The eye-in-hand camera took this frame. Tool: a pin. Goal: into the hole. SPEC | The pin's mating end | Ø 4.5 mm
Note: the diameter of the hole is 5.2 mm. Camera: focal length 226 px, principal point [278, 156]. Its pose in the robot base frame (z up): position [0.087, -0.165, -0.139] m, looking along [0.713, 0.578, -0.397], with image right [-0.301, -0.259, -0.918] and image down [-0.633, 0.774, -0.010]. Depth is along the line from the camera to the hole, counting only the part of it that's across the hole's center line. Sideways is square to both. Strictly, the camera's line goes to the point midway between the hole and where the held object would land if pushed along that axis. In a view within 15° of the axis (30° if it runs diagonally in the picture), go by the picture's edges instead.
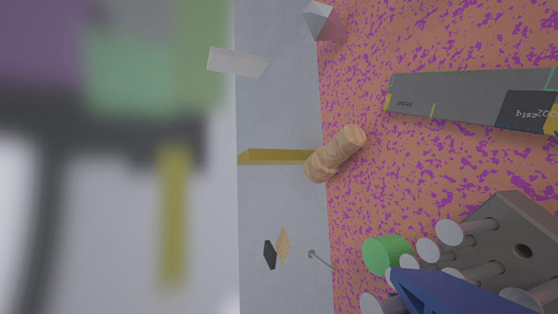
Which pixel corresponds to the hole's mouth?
[522, 251]
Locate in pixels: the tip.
[475, 281]
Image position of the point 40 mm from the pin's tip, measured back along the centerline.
[387, 308]
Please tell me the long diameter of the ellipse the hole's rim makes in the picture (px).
19 px
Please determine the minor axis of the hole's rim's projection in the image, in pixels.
12 px
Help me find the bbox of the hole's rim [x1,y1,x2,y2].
[513, 244, 531, 258]
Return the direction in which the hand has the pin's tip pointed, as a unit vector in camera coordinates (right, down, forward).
[0.94, 0.00, 0.35]
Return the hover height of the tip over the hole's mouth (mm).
30.4 mm
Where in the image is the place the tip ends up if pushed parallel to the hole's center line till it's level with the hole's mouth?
[518, 266]
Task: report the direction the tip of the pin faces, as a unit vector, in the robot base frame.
[-0.04, -0.04, -1.00]
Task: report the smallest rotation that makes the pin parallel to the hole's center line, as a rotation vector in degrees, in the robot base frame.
[2, -2, 0]
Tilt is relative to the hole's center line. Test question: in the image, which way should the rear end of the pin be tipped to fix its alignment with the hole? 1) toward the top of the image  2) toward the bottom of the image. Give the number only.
2
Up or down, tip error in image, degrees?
Down 2°
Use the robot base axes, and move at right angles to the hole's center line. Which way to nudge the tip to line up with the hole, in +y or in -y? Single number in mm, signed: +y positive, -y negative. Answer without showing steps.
-5.7
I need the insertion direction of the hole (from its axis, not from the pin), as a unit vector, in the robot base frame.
[0.00, 0.00, -1.00]
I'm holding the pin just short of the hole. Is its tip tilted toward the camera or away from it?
Toward the camera.
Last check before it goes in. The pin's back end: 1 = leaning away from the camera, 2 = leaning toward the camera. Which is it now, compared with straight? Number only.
1
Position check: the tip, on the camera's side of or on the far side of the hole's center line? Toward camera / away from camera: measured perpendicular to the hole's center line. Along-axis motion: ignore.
far side
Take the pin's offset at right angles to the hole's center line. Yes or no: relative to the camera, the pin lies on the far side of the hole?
Yes
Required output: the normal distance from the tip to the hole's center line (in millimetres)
6.5 mm
